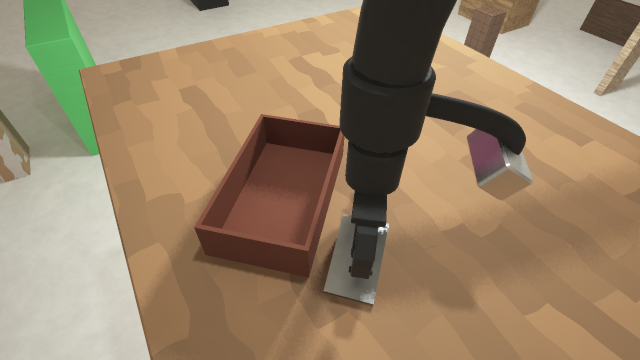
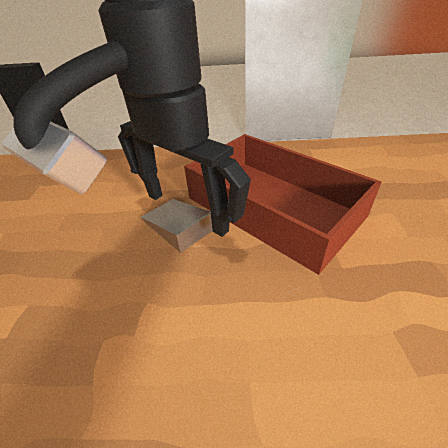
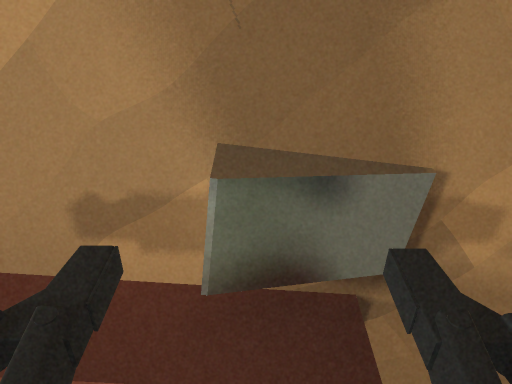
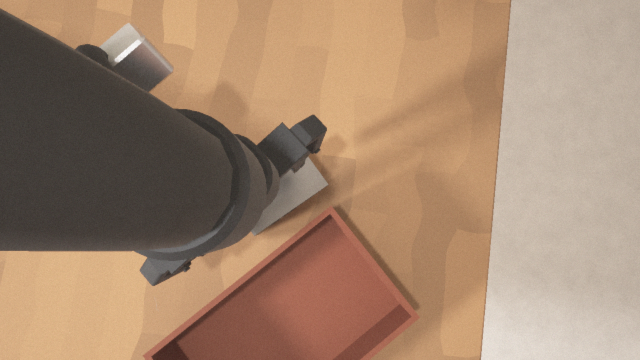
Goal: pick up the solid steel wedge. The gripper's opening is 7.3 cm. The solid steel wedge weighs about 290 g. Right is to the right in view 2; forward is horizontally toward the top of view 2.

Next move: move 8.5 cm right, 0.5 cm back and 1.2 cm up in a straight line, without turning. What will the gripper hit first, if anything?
The tray
